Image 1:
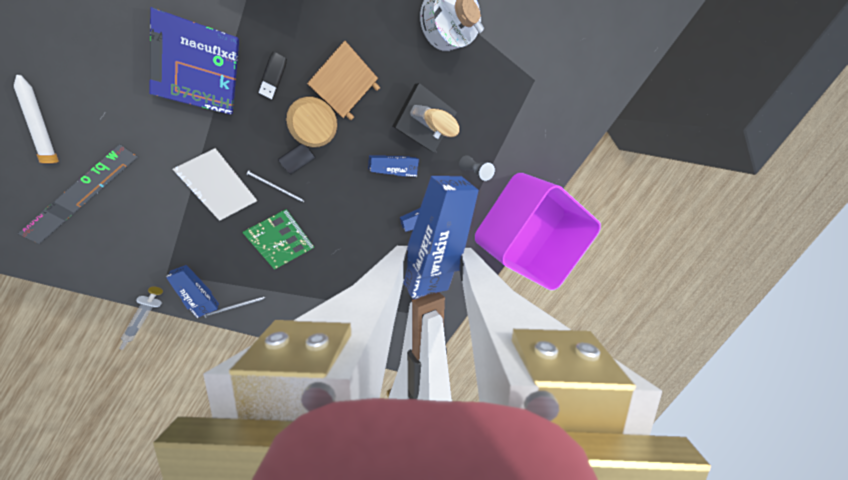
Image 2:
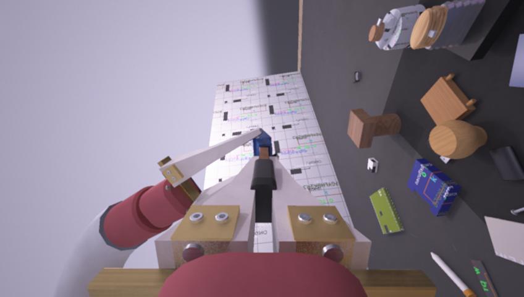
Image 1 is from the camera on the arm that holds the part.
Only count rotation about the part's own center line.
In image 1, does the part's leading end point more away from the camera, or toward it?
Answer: Away
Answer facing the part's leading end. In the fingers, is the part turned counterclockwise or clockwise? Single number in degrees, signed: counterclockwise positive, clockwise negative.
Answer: -30
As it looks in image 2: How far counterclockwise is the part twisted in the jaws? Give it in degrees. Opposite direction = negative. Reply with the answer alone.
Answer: -30
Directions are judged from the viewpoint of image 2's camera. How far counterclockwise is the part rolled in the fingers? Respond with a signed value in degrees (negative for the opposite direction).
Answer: -30
